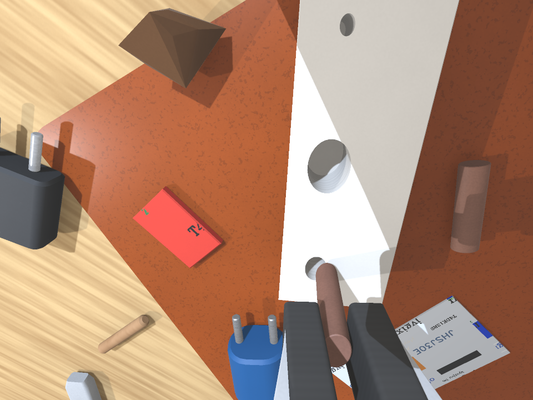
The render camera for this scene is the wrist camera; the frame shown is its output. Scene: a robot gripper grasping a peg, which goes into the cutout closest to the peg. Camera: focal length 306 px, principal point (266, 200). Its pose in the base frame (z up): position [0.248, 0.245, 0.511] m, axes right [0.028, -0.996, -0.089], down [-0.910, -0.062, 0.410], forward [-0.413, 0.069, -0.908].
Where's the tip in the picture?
(326, 275)
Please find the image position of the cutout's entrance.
(315, 268)
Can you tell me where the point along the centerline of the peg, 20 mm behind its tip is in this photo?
(330, 305)
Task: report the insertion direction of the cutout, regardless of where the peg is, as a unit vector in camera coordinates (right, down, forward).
[0.09, -0.41, 0.91]
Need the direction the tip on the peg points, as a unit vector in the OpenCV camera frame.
[0.12, -0.30, 0.95]
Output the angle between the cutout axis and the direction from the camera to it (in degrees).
37
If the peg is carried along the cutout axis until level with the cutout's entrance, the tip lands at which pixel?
(325, 271)
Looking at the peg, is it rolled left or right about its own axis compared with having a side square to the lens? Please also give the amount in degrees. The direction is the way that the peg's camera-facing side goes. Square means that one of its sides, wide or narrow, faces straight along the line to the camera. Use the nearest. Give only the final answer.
10° right
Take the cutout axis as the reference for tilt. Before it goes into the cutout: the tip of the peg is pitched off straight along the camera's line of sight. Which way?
Away from the lens
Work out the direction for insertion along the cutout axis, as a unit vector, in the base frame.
[0.00, 0.00, -1.00]
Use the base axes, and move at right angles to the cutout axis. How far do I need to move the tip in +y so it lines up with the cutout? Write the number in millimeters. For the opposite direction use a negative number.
4.3
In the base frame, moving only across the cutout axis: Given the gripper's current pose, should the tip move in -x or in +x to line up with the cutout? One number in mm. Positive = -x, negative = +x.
-0.7
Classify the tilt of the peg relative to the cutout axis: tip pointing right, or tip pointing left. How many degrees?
1° right
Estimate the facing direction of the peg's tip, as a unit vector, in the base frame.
[-0.12, -0.03, -0.99]
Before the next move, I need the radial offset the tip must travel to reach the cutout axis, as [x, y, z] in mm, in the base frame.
[0.7, 4.3, 0.0]
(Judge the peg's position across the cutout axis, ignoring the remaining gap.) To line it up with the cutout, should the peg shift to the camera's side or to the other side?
the camera's side
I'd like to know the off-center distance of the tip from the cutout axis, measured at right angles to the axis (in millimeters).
4.3
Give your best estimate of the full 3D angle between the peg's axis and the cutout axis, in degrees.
7
